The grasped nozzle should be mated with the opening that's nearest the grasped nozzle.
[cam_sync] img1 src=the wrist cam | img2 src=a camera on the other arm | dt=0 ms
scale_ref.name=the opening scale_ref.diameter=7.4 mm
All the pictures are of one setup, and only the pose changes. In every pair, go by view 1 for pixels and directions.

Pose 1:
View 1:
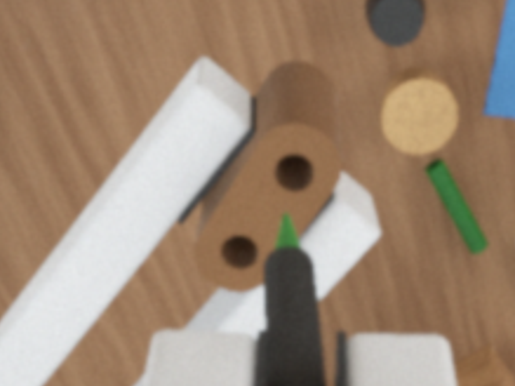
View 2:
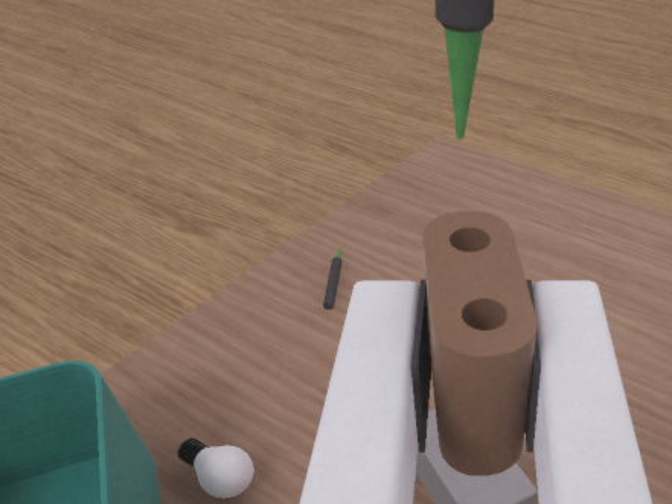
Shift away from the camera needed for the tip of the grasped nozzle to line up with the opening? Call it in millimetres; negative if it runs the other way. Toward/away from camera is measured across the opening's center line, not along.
+1.2
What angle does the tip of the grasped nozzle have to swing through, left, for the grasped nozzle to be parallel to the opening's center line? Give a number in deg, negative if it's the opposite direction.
-3
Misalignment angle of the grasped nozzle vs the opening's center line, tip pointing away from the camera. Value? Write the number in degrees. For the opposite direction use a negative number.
0
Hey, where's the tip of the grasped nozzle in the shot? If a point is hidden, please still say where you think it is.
(286, 215)
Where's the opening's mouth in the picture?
(294, 173)
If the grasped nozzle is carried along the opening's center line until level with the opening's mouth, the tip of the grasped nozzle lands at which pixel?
(288, 166)

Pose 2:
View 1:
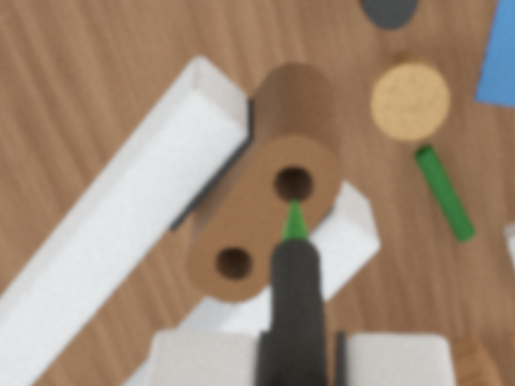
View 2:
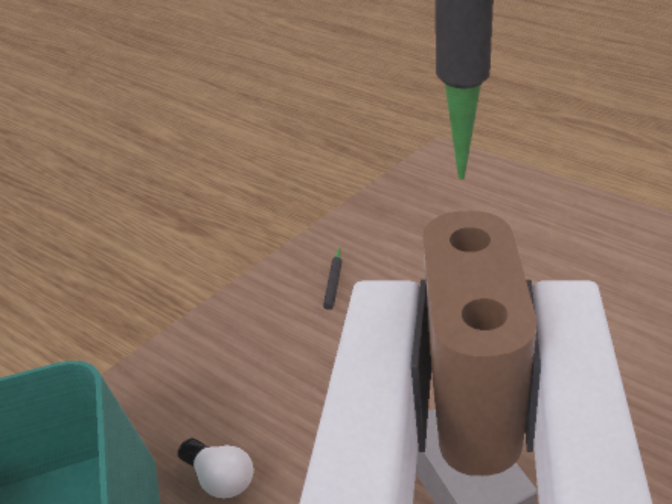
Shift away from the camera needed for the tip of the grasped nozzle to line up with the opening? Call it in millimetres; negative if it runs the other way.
+2.5
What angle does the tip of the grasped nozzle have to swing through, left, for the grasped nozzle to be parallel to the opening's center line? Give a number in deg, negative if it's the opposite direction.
-1
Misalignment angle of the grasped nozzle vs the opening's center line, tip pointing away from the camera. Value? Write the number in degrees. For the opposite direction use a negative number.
-1
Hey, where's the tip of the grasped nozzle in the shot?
(294, 203)
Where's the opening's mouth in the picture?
(293, 185)
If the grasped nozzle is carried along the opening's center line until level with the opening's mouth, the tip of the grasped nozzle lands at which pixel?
(295, 171)

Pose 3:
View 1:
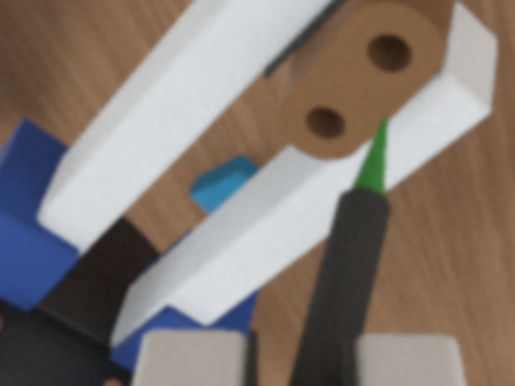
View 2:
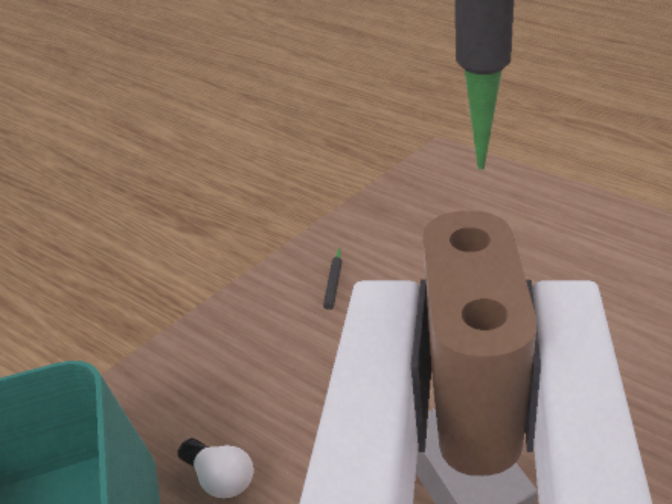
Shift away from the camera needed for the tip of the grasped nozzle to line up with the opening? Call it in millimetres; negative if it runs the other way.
-0.3
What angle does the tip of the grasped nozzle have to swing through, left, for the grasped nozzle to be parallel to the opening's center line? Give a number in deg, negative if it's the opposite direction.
0
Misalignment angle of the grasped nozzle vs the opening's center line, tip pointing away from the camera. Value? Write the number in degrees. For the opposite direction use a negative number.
0
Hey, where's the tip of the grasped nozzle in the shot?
(385, 119)
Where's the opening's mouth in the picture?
(389, 53)
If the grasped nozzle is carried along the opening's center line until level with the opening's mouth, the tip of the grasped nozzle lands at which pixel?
(400, 58)
